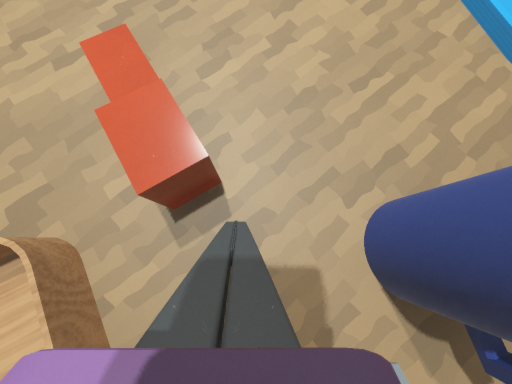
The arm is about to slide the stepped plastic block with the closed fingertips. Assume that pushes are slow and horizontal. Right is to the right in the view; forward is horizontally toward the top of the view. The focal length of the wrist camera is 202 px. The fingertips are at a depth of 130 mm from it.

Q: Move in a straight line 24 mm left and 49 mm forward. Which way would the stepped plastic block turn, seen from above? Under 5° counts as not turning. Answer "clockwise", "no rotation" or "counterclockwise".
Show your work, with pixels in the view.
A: The push goes from (236, 227) to (204, 156).
In the view, it goes mostly up.
The center of mass is at (154, 125). Projected to the push's height, it's at (159, 130).
The push's line passes right of the center of mass.
Pushing up, right of the center of mass, turns it counterclockwise.
Answer: counterclockwise

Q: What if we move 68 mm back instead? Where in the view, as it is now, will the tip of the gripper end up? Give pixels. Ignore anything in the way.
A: (233, 348)

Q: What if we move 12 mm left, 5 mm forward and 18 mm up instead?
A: (212, 215)

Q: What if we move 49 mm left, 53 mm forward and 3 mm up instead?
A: (166, 148)
